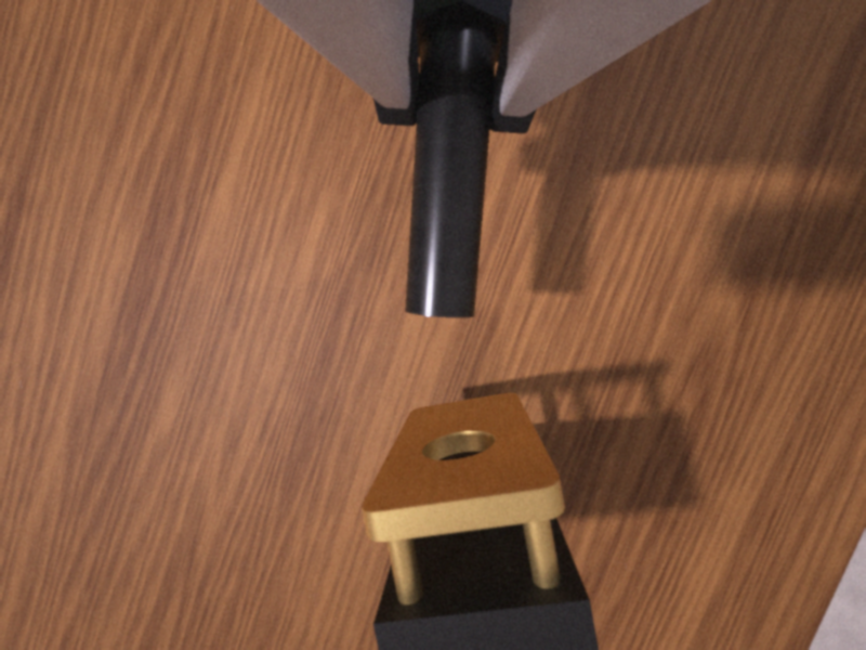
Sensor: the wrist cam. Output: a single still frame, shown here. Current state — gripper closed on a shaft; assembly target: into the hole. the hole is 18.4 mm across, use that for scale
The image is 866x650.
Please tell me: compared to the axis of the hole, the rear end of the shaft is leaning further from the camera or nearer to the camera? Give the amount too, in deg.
5° nearer
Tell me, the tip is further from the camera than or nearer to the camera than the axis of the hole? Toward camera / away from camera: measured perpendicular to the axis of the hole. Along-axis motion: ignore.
further
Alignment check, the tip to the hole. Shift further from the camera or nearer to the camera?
nearer
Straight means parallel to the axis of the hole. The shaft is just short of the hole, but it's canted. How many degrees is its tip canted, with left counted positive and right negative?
+15°
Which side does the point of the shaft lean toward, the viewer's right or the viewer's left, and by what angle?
The viewer's left, 15°
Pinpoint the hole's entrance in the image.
(458, 444)
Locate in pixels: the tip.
(439, 313)
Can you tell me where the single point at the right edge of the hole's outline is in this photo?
(494, 437)
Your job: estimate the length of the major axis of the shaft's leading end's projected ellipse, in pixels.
70
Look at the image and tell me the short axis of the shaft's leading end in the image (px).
7
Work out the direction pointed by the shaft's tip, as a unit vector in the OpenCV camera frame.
[-0.07, 0.99, 0.13]
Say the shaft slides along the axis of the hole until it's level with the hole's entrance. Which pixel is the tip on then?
(463, 439)
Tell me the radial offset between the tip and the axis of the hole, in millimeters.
3.3
